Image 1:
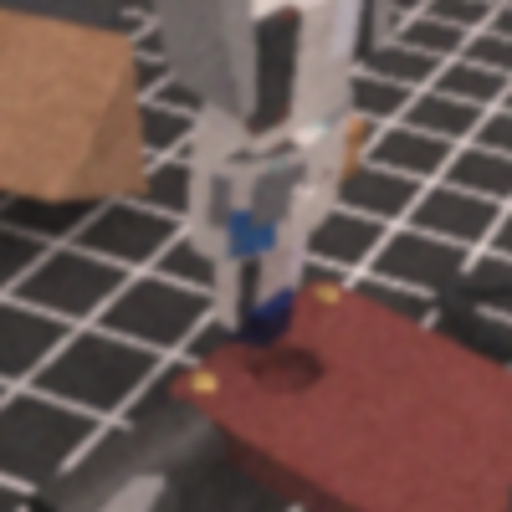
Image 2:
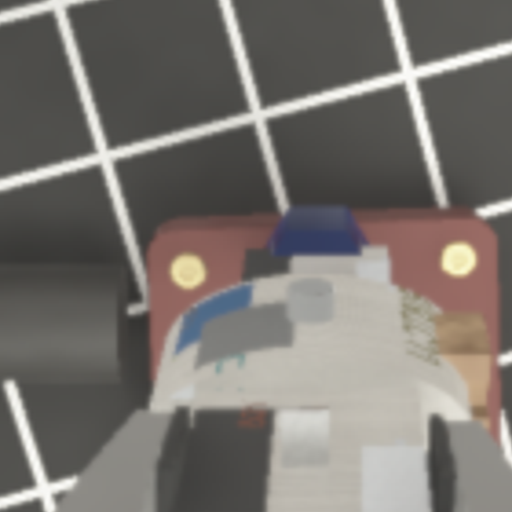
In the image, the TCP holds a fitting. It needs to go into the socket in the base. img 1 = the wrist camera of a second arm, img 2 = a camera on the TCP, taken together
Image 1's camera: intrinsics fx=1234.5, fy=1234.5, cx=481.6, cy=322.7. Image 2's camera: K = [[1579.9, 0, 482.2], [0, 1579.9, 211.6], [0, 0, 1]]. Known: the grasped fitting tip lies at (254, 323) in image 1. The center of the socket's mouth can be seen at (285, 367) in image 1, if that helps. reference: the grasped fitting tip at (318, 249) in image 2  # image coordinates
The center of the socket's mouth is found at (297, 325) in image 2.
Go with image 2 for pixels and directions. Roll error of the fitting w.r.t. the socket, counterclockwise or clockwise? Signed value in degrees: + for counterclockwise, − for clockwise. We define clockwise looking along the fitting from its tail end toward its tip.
-2
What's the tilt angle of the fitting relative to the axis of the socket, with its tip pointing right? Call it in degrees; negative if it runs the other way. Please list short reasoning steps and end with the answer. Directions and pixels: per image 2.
Tip at (318, 249)
50 mm back along its center line: (310, 429)
If it were straight, that would be at (330, 342)
The difference has a component of 21.2 px left
At about 10.02 px/mm, that's 21.2 / 10.02 = 2.1 mm
Its tail end leans asin(2.1 / 50) = 2° that way, so its tip points right
Final answer: 2
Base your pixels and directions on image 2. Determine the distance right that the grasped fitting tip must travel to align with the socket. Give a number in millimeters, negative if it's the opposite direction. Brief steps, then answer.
Tip at (318, 249), socket at (297, 325)
Gap along the axis ≈ 3.4 mm
Pushed straight in, it lands at (317, 245)
Its miss has a component of 22.0 px right
Scale that way ≈ 7.55 px/mm
Offset = 22.0 / 7.55 = 2.9 mm
Final answer: -2.9
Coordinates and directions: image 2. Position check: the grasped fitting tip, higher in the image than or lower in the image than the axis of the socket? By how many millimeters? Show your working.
Tip at (318, 249), socket at (297, 325)
Gap along the axis ≈ 3.4 mm
Pushed straight in, it lands at (317, 245)
Its miss has a component of 79.7 px up in the image
Scale that way ≈ 7.35 px/mm
Offset = 79.7 / 7.35 = 10.8 mm
Final answer: 10.8 mm higher
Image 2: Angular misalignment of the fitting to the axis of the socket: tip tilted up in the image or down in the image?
up
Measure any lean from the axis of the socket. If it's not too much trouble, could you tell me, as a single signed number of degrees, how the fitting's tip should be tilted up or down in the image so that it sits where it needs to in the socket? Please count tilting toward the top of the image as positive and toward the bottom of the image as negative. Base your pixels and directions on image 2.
-11°
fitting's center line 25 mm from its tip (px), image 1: (263, 232)
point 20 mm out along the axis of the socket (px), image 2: (298, 363)
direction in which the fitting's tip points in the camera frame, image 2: [-0.08, -0.34, 0.94]
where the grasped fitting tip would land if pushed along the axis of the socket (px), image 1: (255, 336)
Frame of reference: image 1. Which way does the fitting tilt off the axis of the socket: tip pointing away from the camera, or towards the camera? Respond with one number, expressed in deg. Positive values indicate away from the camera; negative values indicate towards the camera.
9
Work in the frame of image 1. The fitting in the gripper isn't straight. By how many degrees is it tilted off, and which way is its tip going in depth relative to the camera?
9°, tip away from the camera
